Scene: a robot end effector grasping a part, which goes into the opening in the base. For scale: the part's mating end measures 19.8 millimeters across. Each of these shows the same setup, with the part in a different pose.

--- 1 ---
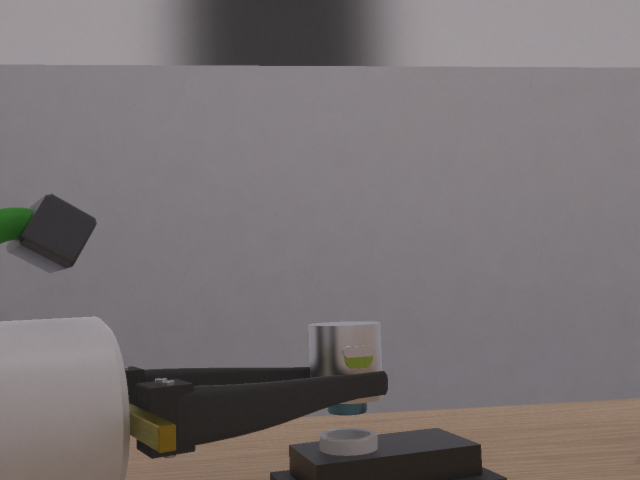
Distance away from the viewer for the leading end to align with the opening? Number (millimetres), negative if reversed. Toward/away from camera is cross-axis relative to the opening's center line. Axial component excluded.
-0.3
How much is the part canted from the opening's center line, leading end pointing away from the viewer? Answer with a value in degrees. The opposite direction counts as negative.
0.0
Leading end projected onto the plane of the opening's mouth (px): x=348, y=433
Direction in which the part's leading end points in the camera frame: [0.03, 1.00, -0.07]

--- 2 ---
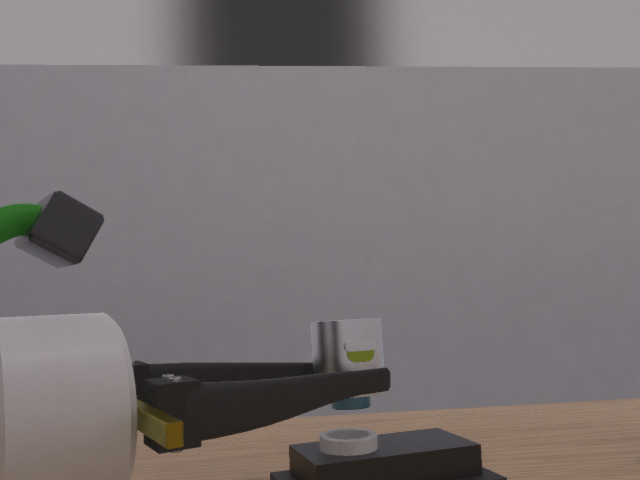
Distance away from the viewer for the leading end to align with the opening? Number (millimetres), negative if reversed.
-3.6
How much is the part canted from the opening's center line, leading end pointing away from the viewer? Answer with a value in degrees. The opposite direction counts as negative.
-2.5
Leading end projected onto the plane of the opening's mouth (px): x=352, y=432
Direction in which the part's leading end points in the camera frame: [0.06, 0.99, -0.11]

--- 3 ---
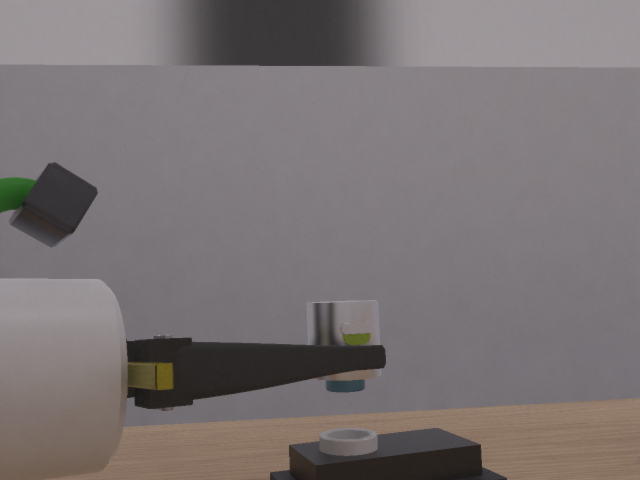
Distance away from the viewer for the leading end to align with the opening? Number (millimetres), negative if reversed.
-0.4
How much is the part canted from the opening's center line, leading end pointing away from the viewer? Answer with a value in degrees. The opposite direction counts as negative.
-0.1
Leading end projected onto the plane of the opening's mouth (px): x=347, y=433
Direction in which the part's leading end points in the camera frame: [0.03, 1.00, -0.07]

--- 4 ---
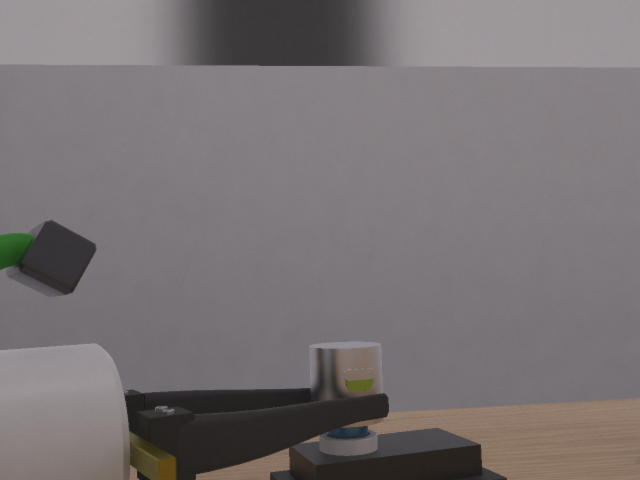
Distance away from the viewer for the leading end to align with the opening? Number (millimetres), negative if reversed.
-0.3
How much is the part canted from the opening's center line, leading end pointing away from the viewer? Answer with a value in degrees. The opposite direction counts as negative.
0.2
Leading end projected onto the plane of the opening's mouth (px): x=348, y=433
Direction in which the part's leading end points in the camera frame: [0.03, 1.00, -0.06]

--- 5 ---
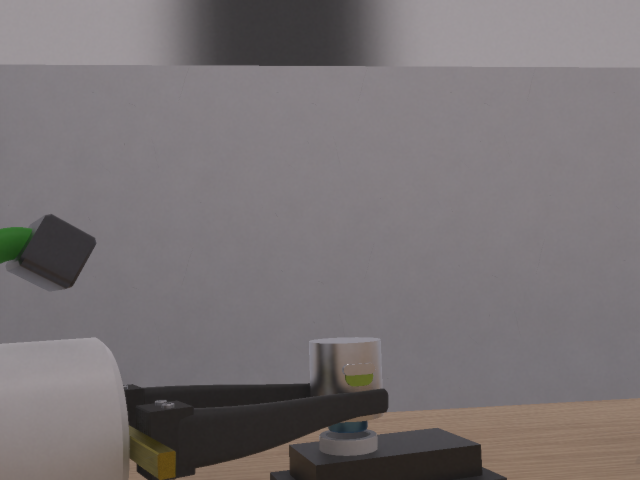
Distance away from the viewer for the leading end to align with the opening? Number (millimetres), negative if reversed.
0.0
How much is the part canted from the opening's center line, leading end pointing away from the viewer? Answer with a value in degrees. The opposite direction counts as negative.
0.0
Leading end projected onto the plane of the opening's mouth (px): x=348, y=434
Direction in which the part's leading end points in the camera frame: [0.03, 1.00, -0.06]

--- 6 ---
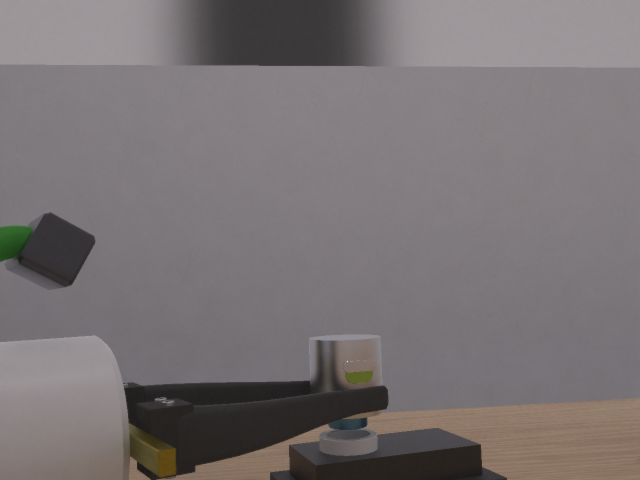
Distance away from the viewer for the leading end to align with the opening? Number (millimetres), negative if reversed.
-0.2
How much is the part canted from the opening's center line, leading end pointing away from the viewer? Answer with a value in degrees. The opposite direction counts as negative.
0.0
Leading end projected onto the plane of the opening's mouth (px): x=348, y=433
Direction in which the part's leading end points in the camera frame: [0.03, 1.00, -0.06]

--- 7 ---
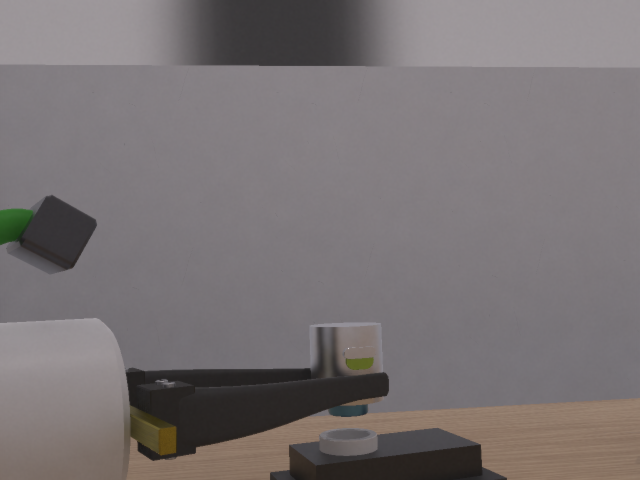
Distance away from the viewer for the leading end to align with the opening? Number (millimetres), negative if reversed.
0.3
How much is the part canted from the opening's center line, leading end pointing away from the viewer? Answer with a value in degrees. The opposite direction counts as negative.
0.0
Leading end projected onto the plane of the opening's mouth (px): x=349, y=434
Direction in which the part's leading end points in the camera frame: [0.03, 1.00, -0.06]

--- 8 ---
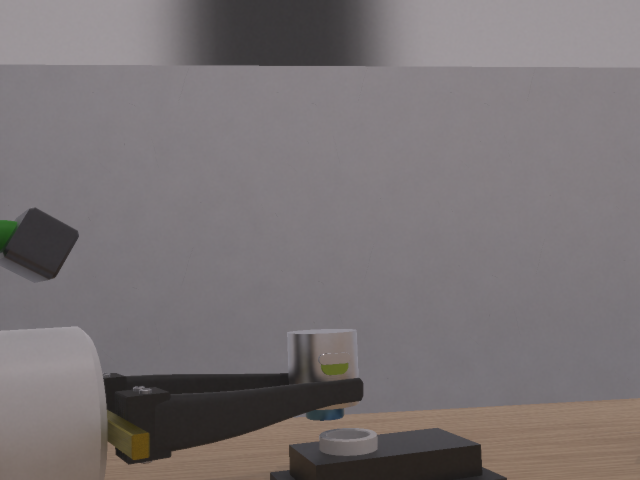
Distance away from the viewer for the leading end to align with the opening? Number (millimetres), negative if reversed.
-9.9
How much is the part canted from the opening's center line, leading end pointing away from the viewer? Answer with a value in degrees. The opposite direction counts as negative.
-0.3
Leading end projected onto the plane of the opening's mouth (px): x=325, y=430
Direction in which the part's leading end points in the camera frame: [0.04, 1.00, -0.07]
